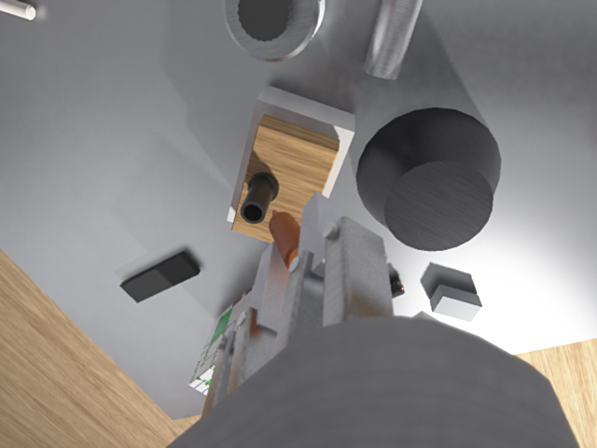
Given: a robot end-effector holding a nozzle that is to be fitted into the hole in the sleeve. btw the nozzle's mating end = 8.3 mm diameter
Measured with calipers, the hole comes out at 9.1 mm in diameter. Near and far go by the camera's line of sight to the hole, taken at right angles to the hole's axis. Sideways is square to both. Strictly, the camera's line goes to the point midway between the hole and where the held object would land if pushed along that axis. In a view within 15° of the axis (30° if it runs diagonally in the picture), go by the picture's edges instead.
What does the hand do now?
Swing the nozzle's rear end 11° to the left and 22° away from the viewer, pivoting on its tip. Move the nozzle 8.9 mm to the left and 6.5 mm away from the viewer. Then push it straight in.
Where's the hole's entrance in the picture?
[252, 212]
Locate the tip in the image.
[274, 211]
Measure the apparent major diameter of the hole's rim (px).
20 px
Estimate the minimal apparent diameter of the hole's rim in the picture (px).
16 px
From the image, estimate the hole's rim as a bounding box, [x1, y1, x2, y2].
[243, 204, 262, 221]
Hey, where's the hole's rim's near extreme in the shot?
[255, 205]
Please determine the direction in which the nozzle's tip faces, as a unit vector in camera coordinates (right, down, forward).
[-0.20, -0.26, 0.94]
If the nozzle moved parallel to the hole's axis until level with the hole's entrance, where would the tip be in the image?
[274, 209]
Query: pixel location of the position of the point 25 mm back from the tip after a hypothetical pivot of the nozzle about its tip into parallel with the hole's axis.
[263, 242]
